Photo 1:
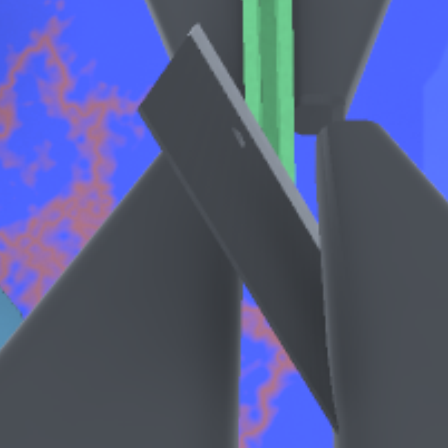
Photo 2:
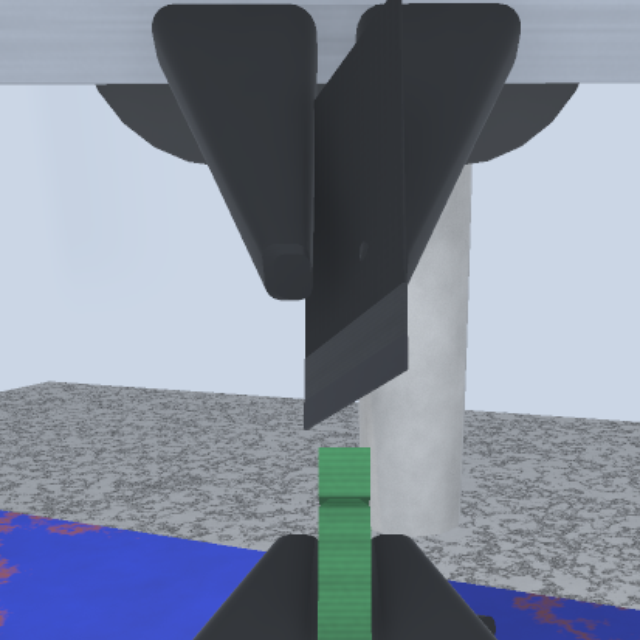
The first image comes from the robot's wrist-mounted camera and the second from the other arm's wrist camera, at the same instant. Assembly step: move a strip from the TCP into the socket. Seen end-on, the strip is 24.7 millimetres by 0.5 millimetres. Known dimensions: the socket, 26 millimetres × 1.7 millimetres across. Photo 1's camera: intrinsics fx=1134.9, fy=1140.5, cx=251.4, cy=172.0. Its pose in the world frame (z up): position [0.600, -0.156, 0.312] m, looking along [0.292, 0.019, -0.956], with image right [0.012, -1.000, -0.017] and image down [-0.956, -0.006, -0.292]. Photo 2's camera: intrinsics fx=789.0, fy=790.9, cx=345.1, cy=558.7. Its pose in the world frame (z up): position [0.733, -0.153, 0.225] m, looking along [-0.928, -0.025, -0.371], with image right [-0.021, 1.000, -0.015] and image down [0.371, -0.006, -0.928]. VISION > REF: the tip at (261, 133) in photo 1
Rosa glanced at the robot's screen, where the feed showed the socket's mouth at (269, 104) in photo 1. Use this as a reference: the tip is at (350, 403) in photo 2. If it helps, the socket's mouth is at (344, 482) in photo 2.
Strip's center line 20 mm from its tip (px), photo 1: (258, 180)
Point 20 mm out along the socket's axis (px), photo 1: (268, 141)
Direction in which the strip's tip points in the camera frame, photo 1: [0.02, -0.23, 0.97]
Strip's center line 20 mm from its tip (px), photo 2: (349, 249)
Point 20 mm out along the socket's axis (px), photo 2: (343, 322)
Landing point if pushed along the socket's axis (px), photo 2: (350, 484)
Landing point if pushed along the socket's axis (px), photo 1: (262, 115)
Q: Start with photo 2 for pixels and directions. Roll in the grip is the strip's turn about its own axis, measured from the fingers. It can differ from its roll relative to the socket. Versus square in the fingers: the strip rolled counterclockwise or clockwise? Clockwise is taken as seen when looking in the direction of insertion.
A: Counterclockwise
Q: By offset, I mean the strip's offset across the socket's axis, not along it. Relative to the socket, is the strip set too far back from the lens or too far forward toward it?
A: Too far back from the lens, 1 mm.
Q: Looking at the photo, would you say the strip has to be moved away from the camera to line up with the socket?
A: No
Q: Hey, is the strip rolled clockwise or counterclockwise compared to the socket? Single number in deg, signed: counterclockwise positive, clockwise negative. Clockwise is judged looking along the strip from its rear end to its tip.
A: +29
